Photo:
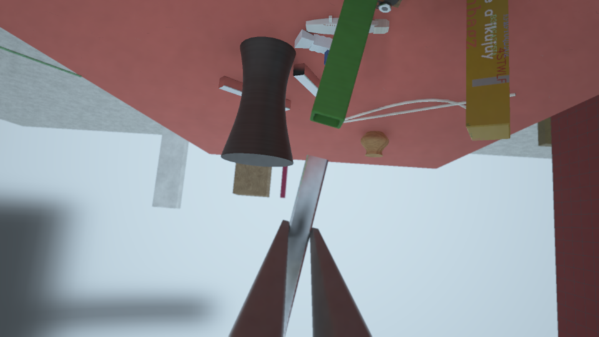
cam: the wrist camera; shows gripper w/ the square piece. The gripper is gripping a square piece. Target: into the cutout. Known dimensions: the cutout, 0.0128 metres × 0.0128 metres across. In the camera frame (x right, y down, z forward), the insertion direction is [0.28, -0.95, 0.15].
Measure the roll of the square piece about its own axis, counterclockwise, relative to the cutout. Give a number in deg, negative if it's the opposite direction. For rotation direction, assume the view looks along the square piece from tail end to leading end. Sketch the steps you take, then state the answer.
Across its leading end, its midline runs from [306, 156] to [327, 161]
Matched to the cutout, that would run from [306, 156] to [327, 162]
So it's rolled about 2° counterclockwise
So: 2
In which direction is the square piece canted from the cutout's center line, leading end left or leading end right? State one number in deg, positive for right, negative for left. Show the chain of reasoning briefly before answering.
Leading end at [317, 159]
50 mm back along its center line: [292, 257]
If it were straight, that would be at [289, 256]
The difference has a component of 3.0 px right
At about 2.06 px/mm, that's 3.0 / 2.06 = 1.5 mm
Its tail end leans asin(1.5 / 50) = 2° that way, so its leading end points left
So: -2
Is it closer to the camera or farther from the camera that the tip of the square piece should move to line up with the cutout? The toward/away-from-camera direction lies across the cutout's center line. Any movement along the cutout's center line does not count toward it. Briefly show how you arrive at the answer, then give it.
Leading end at [317, 159], cutout at [326, 120]
Gap along the axis ≈ 17.1 mm
Pushed straight in, it lands at [326, 128]
Its miss has a component of 7.2 px farther from the camera
Scale that way ≈ 0.59 px/mm
Offset = 7.2 / 0.59 = 12.2 mm
So: Closer
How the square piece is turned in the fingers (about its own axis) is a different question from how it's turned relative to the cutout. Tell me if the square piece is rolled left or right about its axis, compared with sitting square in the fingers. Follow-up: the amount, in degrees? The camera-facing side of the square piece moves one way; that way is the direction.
5 degrees left
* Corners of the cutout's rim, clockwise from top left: [314, 112], [341, 120], [337, 127], [312, 120]
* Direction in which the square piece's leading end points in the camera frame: [0.25, -0.96, 0.15]
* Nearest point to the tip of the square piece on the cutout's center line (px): [316, 154]
